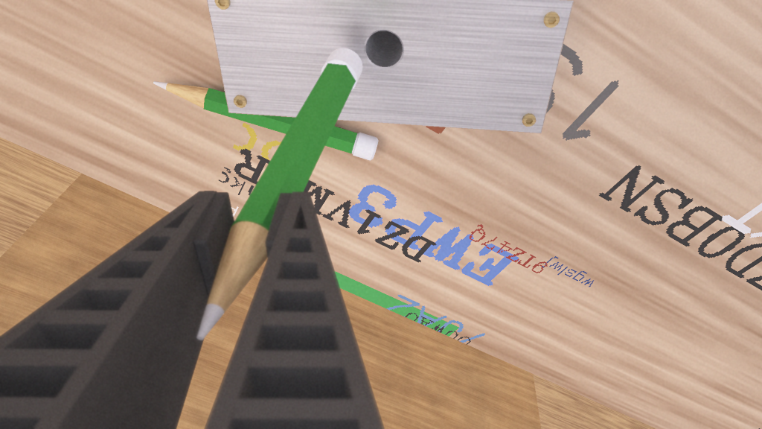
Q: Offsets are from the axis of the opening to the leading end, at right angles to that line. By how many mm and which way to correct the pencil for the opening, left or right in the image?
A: 10.1 mm right
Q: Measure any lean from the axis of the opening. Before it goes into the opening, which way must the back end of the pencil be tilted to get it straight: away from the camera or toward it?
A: The back end must be tilted 5.1° toward the camera.
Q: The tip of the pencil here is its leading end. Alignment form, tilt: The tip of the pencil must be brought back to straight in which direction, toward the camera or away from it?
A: The tip must be brought back 5.1° away from the camera.
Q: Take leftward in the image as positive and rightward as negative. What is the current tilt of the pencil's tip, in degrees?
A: -4.0°
